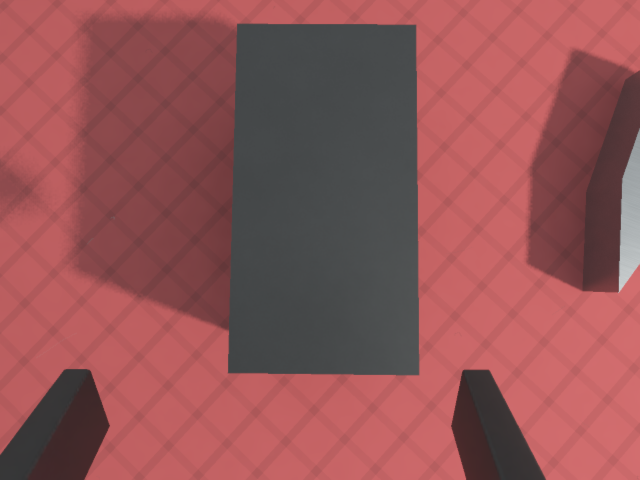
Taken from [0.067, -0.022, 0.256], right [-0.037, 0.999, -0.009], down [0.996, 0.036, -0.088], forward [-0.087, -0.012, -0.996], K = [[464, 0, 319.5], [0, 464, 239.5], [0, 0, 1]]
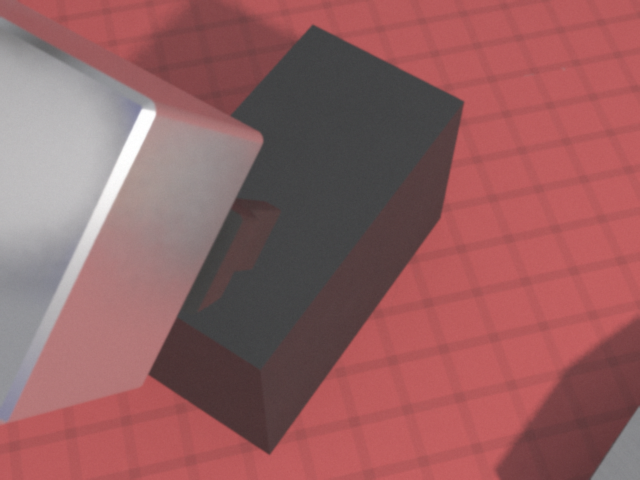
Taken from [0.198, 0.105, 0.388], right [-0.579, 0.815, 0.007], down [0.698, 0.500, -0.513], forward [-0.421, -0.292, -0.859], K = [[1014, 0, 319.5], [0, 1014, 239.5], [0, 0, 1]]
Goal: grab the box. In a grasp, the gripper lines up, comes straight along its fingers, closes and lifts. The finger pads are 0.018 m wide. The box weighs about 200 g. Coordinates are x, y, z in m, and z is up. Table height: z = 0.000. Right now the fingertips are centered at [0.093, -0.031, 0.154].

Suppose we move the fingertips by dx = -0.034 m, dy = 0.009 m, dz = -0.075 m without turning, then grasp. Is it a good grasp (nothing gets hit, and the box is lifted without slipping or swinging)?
Yes.

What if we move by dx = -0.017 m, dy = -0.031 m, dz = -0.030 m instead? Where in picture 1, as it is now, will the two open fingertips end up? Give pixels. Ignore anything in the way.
[48, 308] and [317, 308]

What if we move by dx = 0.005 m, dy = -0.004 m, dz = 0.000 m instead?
[79, 424] and [436, 425]
